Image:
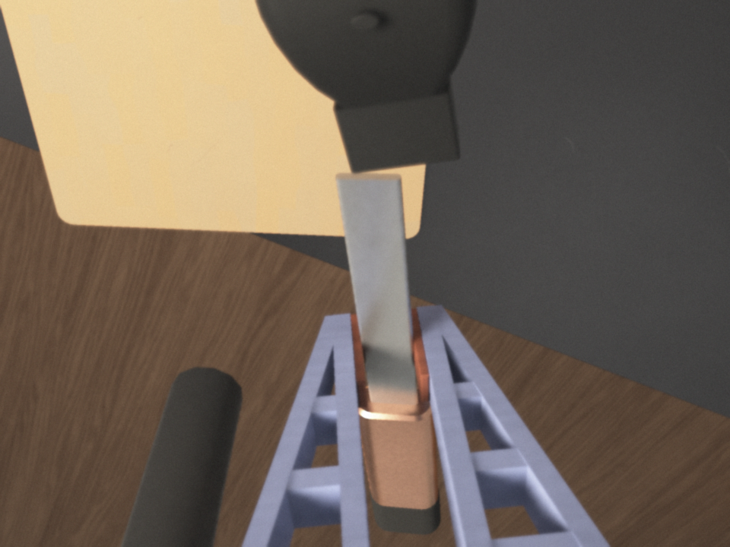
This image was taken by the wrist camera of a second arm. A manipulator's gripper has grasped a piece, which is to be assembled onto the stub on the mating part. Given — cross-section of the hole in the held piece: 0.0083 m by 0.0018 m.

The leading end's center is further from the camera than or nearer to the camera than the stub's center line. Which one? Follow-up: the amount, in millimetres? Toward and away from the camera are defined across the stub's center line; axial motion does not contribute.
1 mm nearer

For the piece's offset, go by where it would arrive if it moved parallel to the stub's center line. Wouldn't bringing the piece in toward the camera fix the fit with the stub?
No

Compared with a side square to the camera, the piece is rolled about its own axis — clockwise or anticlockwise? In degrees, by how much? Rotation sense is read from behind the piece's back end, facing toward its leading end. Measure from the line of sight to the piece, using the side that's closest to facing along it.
9.1° clockwise

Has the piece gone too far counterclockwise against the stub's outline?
Yes

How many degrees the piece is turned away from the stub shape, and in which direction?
4.1° counterclockwise

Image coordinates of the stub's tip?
(368, 176)

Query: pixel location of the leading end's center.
(405, 153)

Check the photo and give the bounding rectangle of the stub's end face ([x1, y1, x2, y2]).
[335, 172, 401, 180]

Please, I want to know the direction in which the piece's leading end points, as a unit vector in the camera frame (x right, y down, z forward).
[0.21, 0.69, 0.69]

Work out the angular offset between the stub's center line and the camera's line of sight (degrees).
51.2

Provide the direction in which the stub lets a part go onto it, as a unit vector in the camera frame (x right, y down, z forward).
[0.09, 0.69, 0.72]

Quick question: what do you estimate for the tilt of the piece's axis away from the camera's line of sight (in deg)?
54.2

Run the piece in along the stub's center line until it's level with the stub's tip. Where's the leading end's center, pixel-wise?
(407, 178)
